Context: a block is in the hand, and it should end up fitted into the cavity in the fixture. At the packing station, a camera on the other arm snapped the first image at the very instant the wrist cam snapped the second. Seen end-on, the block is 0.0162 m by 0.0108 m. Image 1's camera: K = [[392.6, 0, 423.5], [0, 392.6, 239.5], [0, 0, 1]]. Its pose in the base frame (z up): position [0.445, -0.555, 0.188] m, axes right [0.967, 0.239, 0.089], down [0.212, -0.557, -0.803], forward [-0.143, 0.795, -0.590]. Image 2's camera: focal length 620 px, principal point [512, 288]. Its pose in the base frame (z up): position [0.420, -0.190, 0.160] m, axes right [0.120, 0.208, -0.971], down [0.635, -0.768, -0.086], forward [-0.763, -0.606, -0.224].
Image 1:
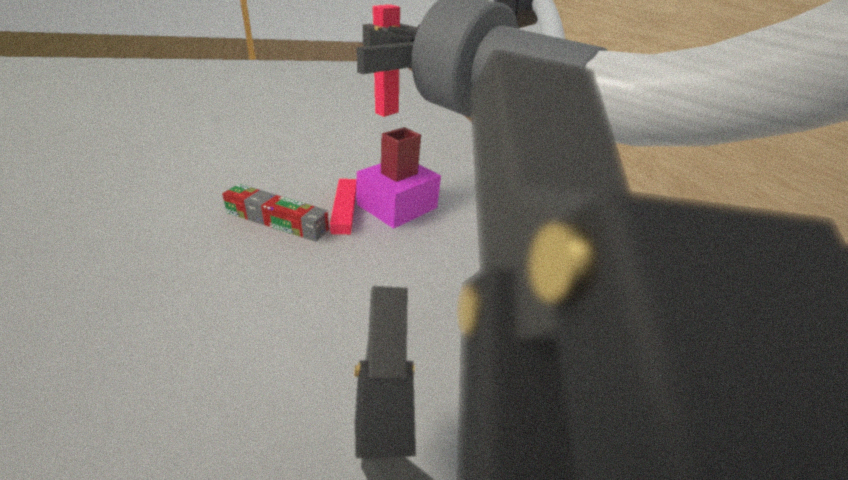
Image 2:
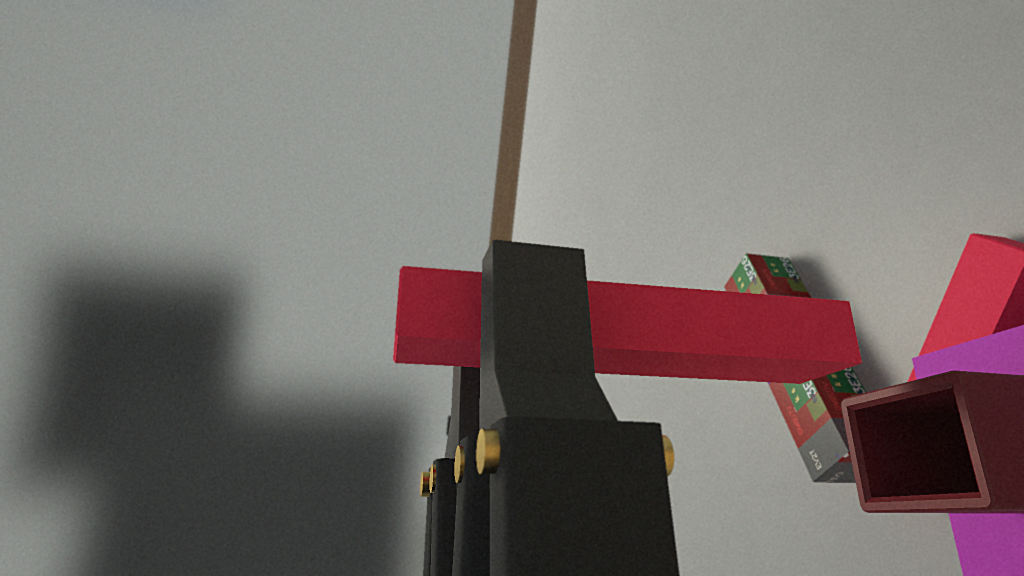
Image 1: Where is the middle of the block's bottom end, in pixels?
[387, 113]
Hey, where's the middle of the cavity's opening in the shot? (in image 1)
[401, 133]
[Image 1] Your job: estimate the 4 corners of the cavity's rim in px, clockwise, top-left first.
[385, 133], [404, 128], [417, 134], [398, 140]
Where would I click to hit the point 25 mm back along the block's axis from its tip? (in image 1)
[386, 81]
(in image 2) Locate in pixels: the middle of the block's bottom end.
[825, 344]
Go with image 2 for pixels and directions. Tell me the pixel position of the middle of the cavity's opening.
[905, 446]
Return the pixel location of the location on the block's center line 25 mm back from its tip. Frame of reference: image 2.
[695, 336]
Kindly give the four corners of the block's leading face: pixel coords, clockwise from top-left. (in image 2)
[795, 330], [850, 304], [861, 361], [803, 381]
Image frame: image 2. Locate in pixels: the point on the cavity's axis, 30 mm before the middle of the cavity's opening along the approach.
[750, 440]
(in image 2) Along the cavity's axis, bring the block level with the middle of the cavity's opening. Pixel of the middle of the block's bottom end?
[880, 348]
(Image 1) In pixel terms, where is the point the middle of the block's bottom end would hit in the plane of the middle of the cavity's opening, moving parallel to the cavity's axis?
[386, 127]
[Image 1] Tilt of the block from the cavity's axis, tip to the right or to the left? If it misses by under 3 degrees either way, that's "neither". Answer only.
neither
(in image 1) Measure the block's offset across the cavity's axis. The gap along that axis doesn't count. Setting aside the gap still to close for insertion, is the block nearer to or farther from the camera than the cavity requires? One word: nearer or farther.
farther
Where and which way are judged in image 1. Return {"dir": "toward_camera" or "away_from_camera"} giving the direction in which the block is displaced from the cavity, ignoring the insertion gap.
{"dir": "away_from_camera"}
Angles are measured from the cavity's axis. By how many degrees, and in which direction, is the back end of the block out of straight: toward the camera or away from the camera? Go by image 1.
1.7°, toward the camera
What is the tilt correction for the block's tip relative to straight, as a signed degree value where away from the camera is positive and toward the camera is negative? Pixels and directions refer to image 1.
-1.7°
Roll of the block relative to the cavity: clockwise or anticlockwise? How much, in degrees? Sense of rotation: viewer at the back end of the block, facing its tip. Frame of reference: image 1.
0.0 degrees
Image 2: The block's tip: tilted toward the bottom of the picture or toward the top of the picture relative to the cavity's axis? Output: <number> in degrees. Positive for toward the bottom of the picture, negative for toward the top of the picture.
-0.4
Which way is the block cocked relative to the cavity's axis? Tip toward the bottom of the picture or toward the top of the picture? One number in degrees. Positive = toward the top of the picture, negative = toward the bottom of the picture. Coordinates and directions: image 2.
+0.4
